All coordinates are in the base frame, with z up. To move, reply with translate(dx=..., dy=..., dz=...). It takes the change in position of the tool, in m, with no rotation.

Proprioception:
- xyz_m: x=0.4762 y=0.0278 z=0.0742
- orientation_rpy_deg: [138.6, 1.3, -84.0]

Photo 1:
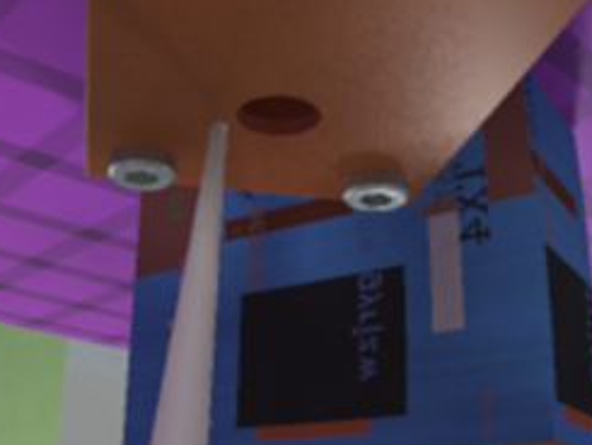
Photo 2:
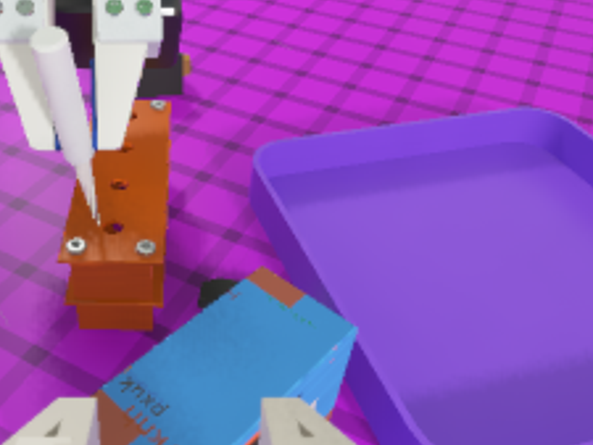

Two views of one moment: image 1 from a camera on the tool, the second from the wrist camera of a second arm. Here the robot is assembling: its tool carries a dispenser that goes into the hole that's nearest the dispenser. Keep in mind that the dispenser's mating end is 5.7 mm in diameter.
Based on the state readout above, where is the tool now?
x=0.4762 y=0.0278 z=0.0742
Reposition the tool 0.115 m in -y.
translate(dx=0.0000, dy=-0.1150, dz=0.0000)
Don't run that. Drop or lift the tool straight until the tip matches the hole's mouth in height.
translate(dx=0.0000, dy=0.0000, dz=-0.0013)
